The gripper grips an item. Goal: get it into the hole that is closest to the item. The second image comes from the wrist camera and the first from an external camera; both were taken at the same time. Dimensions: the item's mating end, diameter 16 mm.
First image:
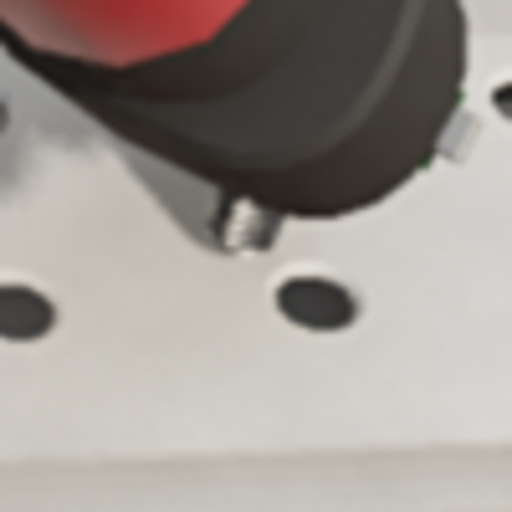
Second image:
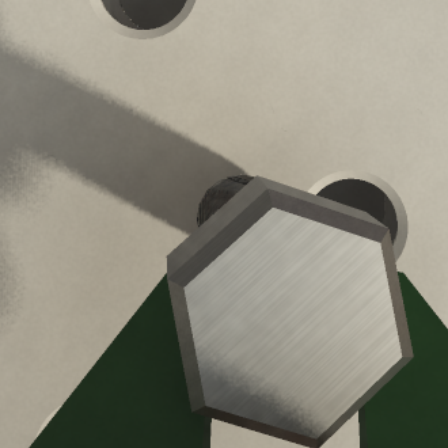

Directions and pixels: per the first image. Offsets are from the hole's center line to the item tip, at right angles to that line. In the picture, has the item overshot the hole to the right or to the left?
It has overshot to the left.
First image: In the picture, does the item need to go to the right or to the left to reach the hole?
It needs to go to the right.
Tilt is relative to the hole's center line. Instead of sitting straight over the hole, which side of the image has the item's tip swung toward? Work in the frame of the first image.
Left
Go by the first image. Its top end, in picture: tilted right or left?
right
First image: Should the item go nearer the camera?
Yes
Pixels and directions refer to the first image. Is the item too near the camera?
No
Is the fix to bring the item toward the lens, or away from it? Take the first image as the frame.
Toward the lens, 9 mm.
